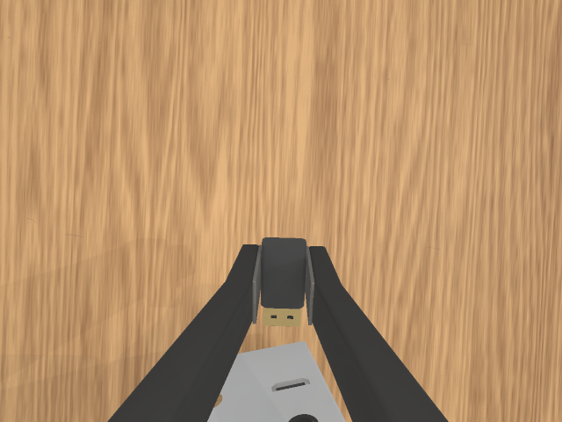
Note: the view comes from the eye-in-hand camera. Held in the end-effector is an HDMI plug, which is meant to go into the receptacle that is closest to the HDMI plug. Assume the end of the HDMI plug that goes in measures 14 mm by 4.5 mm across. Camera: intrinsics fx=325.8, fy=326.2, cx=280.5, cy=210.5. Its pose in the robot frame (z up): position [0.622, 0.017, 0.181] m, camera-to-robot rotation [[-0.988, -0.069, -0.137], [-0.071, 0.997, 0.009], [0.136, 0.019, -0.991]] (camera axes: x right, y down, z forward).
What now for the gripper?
Swing the HDMI plug's rear end 8° left and 17° away from the camera, pivoting on its tip. Roll it 10° counterclockwise, as seen from its rear end. Then slide it straight in.
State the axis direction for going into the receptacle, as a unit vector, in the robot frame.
[-0.20, 0.98, 0.00]
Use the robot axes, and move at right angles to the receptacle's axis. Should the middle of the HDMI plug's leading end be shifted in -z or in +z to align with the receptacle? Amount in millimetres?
0 mm
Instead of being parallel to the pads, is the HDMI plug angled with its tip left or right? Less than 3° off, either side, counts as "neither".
neither
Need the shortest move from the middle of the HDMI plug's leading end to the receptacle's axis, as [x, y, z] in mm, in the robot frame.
[-0.1, 0.0, 0.0]
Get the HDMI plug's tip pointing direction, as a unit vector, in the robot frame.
[-0.09, 0.95, -0.30]
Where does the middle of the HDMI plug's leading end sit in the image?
(281, 322)
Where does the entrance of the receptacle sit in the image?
(290, 384)
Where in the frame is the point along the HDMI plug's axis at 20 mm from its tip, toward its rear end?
(283, 276)
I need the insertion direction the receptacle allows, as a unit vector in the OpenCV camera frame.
[0.13, 0.99, 0.04]
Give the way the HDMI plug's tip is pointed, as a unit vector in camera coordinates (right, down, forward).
[-0.02, 0.95, 0.32]
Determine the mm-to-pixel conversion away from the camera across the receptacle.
1.5
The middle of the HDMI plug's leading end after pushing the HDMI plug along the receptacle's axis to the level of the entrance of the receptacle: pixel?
(290, 384)
